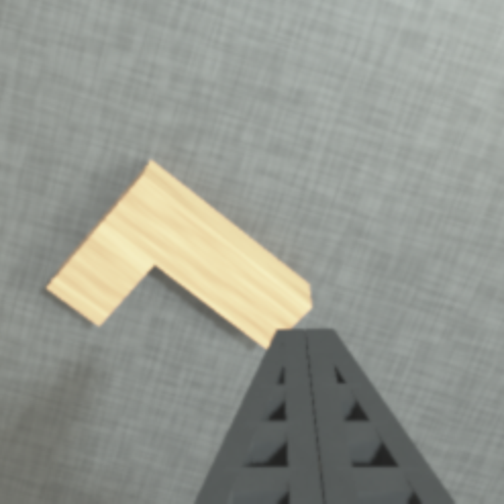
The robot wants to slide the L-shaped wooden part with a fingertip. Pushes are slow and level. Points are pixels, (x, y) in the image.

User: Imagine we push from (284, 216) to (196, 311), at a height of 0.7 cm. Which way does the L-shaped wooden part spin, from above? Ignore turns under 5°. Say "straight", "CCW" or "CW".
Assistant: CW
